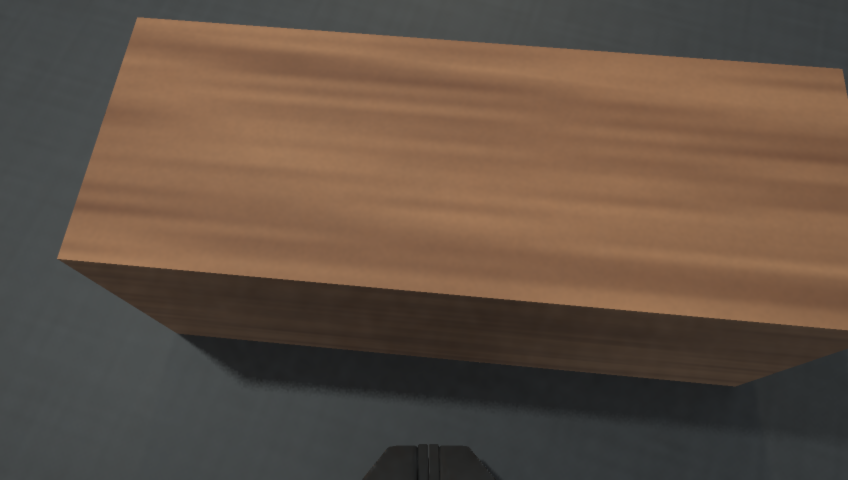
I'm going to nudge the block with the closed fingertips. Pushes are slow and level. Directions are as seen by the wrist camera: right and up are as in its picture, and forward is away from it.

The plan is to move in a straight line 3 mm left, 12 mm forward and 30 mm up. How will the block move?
It slides, and turns clockwise by about 10° (seen from above).
